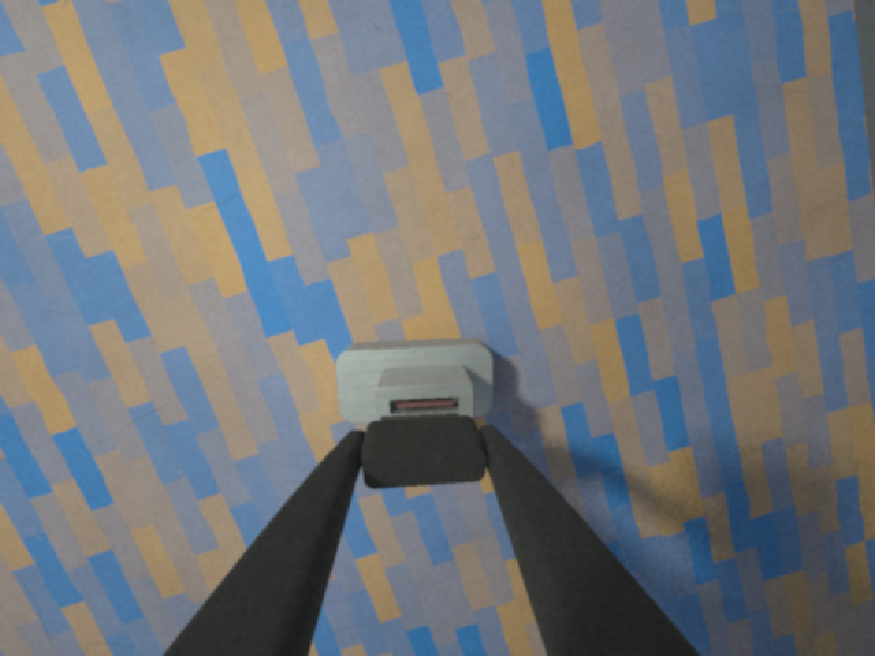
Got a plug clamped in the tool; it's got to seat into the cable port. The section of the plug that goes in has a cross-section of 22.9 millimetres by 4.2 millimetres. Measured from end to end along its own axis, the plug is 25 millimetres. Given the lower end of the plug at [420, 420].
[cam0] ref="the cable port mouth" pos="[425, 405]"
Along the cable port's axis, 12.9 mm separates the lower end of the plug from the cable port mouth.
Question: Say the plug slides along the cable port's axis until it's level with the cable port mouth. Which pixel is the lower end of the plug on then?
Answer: [420, 404]
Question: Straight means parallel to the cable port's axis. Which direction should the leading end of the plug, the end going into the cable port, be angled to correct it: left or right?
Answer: right
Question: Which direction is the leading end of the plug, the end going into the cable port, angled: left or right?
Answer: left
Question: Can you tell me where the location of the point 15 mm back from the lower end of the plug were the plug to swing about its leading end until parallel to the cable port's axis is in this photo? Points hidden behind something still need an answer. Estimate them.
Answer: [420, 445]
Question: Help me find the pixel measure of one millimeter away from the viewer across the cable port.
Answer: 2.9
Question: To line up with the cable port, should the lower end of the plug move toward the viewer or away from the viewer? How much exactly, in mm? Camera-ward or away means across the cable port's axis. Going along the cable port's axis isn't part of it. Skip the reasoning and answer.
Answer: 0.3 mm away
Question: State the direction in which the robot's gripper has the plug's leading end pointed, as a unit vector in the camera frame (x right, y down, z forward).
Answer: [-0.10, -0.16, 0.98]
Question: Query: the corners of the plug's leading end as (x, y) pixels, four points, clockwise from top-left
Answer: [380, 416], [459, 412], [459, 425], [380, 429]
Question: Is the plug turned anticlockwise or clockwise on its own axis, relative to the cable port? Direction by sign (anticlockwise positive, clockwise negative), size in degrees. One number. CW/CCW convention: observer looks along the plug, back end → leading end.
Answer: -1
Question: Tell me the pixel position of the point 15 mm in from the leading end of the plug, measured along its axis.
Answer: [423, 447]
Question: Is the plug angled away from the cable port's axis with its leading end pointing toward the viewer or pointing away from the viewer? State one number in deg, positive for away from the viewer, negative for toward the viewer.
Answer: -1
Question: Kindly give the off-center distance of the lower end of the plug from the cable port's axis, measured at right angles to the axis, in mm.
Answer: 1.6
